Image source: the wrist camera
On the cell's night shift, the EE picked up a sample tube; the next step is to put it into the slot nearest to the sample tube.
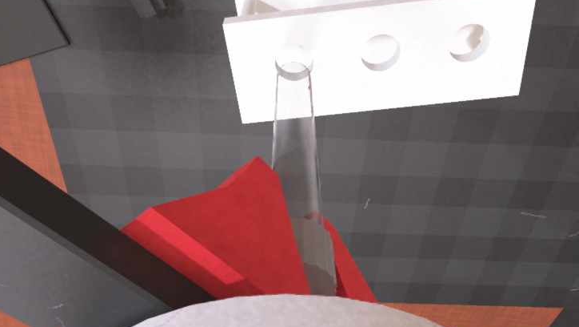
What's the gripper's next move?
It's lined up and straight, so slide it straight in.
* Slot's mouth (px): (294, 63)
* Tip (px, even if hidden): (293, 76)
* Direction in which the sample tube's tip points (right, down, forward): [0.00, -0.59, 0.80]
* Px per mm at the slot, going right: 3.0

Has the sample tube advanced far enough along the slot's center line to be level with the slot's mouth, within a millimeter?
No
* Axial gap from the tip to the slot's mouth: 11.6 mm
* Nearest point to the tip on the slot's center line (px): (294, 78)
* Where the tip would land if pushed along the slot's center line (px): (293, 61)
